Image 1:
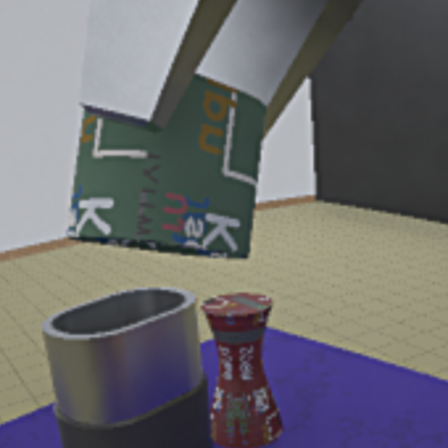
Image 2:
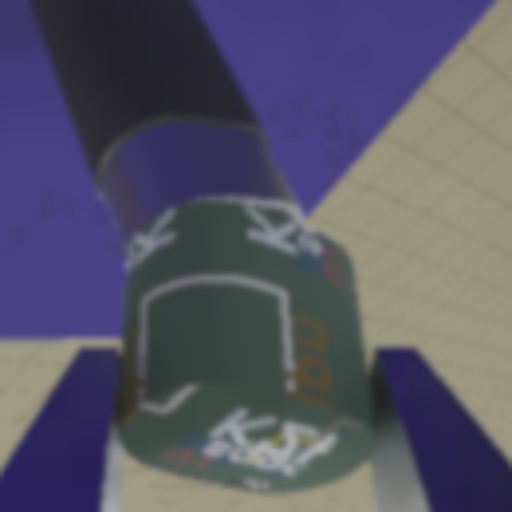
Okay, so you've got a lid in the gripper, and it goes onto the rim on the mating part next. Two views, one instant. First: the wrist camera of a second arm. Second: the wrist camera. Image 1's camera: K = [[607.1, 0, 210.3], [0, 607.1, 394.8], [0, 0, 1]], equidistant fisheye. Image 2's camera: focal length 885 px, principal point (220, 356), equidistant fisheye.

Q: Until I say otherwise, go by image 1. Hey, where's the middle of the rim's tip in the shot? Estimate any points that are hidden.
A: (119, 309)
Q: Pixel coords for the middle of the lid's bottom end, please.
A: (160, 248)
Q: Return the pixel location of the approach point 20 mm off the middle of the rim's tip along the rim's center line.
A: (107, 219)
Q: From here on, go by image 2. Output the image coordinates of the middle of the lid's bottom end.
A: (242, 269)
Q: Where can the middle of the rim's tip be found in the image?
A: (219, 243)
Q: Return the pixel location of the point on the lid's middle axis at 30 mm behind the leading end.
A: (249, 427)
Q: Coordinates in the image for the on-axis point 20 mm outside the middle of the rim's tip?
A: (259, 332)
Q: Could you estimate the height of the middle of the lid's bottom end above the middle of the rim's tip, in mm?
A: 13 mm
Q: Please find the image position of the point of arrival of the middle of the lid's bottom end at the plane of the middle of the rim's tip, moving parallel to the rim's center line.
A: (215, 210)
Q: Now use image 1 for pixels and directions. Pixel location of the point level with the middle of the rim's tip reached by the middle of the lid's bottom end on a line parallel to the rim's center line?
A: (166, 308)
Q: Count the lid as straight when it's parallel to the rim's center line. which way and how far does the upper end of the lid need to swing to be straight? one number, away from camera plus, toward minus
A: -15°
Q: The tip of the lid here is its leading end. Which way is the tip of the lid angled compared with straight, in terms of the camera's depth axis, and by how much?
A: Toward the camera, 15°
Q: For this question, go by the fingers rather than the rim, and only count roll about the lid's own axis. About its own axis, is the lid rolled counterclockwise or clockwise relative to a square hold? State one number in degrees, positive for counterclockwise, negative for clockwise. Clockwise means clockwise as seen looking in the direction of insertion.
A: -30
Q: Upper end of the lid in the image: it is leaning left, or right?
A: right
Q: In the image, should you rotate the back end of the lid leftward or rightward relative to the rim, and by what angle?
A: Leftward, 13°
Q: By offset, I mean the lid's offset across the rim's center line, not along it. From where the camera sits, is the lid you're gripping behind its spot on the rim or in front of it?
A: In front
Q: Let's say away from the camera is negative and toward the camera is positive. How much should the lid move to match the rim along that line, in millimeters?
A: -4 mm
